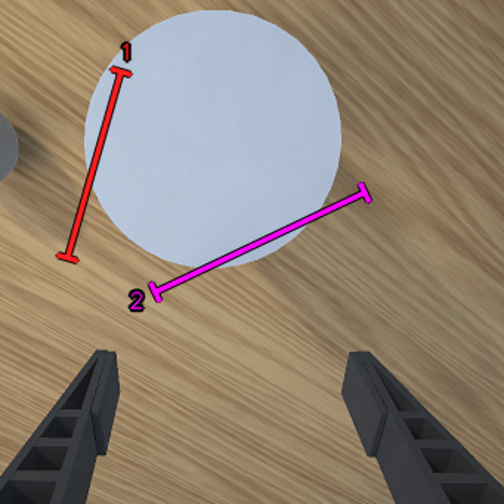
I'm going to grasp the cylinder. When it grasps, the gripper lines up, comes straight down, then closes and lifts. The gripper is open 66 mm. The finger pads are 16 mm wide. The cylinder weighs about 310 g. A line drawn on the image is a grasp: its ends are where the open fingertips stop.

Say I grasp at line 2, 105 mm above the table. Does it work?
No
